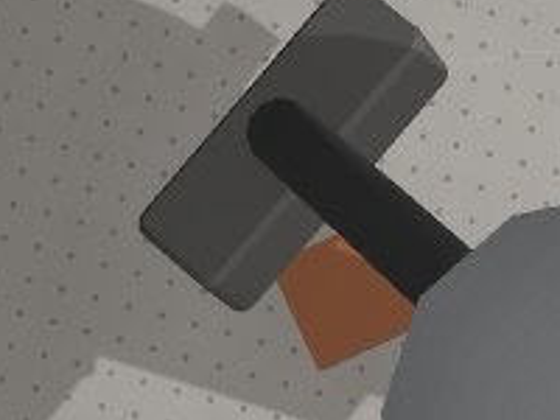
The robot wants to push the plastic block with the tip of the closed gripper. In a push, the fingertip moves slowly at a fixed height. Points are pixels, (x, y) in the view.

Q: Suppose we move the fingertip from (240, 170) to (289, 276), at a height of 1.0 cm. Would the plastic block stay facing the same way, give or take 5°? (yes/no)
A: no
